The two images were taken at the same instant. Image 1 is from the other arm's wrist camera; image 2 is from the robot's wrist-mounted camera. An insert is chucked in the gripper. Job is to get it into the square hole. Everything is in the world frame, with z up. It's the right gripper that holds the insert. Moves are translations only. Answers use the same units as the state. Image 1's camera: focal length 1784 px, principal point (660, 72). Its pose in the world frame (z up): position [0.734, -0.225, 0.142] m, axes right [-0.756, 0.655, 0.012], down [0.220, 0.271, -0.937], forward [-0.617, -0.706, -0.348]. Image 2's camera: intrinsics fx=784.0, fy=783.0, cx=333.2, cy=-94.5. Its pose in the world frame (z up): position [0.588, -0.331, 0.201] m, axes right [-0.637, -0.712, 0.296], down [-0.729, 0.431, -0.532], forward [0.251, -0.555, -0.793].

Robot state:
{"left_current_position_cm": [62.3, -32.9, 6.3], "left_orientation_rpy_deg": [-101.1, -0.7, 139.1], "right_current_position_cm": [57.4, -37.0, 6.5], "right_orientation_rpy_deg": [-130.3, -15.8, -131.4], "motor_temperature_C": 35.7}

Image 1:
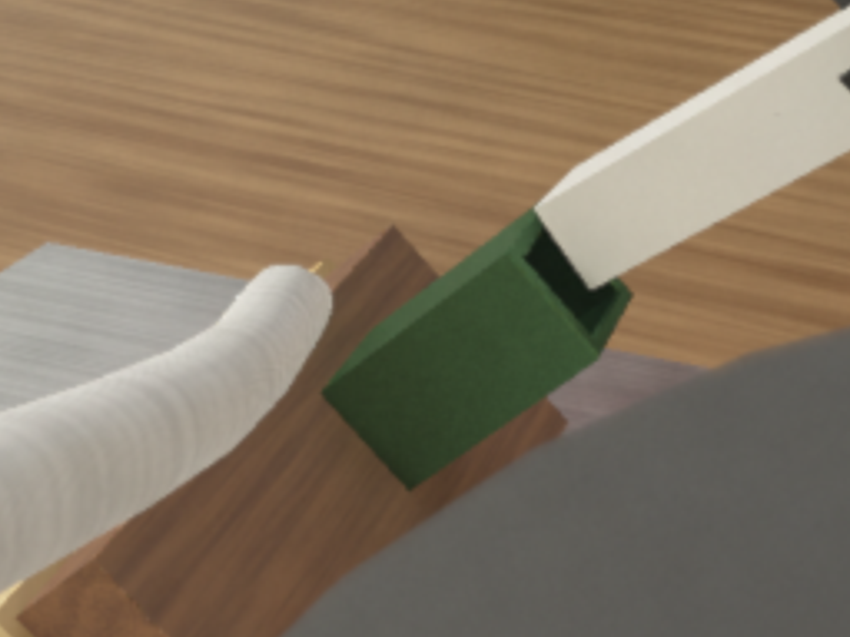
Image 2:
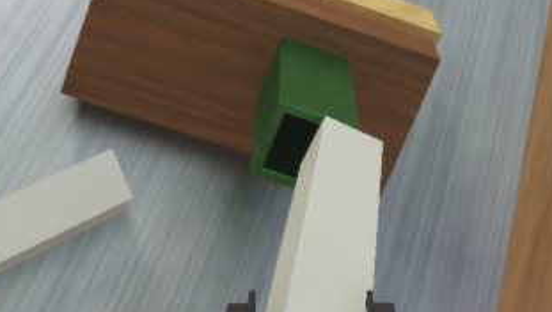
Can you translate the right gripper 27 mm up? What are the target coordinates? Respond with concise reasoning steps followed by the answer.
Now at [57.4, -37.0, 6.5]
Move by [0.0, 0.0, 2.7]
x: 57.4 + 0.0 = 57.4
y: -37.0 + 0.0 = -37.0
z: 6.5 + 2.7 = 9.2
Answer: [57.4, -37.0, 9.2]
